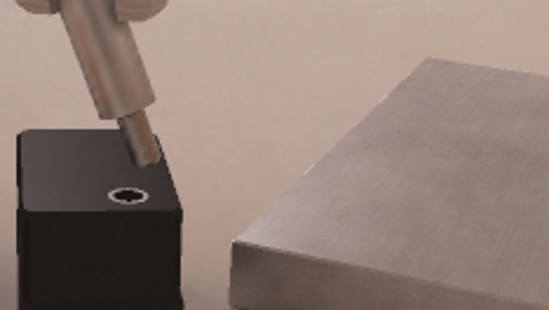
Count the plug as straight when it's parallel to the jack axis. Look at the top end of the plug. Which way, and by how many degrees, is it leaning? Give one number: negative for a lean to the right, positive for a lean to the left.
+21°
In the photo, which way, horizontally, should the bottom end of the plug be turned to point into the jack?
Left
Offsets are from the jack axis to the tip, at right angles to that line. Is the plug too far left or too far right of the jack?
right
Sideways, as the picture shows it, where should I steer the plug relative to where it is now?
Further left
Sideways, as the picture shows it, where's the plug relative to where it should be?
Too far right
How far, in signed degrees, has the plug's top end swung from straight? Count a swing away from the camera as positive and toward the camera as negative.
+4°
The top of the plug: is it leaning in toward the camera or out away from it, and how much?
Out away from the camera, 4 degrees
